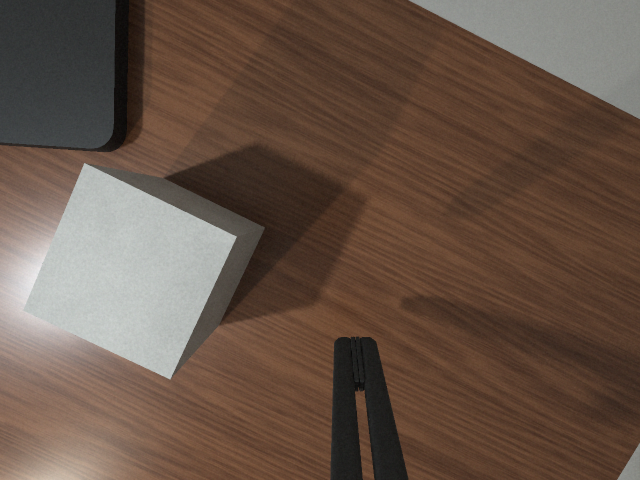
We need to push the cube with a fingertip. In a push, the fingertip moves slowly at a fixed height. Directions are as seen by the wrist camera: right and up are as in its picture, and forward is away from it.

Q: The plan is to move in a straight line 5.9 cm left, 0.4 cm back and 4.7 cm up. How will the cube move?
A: It slides, and turns counterclockwise by about 40° (seen from above).

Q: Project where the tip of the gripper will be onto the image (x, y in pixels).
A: (178, 201)

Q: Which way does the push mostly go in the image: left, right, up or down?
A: left
